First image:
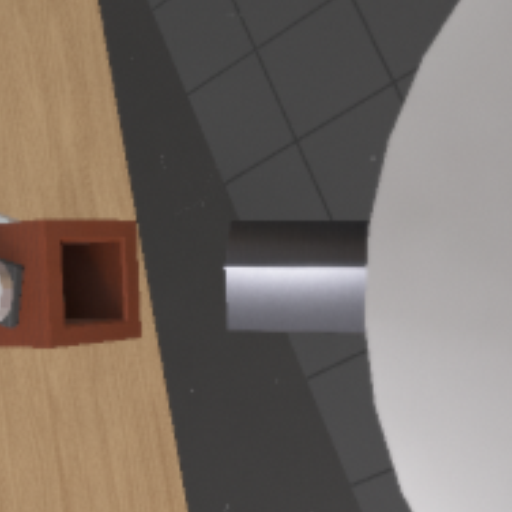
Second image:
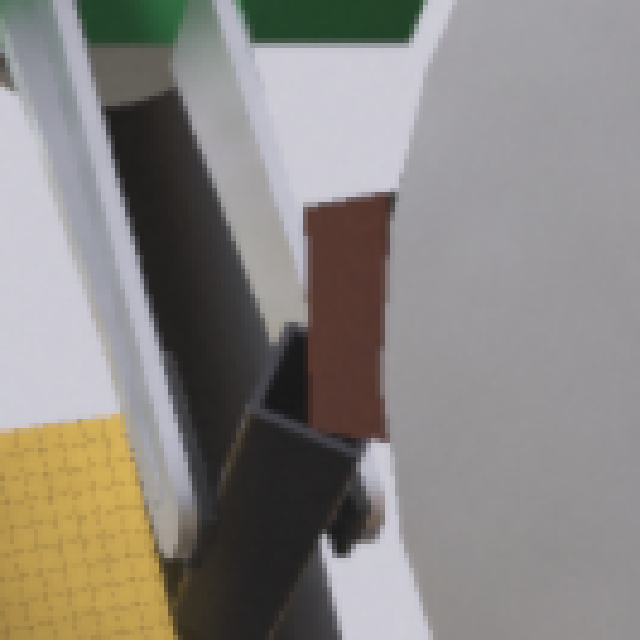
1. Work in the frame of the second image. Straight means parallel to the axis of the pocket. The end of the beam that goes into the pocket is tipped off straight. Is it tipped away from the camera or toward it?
toward

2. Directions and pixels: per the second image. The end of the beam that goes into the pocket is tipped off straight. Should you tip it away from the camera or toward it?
away

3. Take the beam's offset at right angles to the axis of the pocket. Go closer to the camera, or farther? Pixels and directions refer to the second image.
Closer.

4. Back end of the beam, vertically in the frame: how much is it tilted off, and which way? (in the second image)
34.0°, down

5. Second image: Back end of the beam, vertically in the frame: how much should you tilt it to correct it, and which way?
34.0°, up

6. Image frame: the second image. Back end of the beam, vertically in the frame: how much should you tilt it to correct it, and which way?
34.0°, up

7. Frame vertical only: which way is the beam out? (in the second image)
Toward the bottom
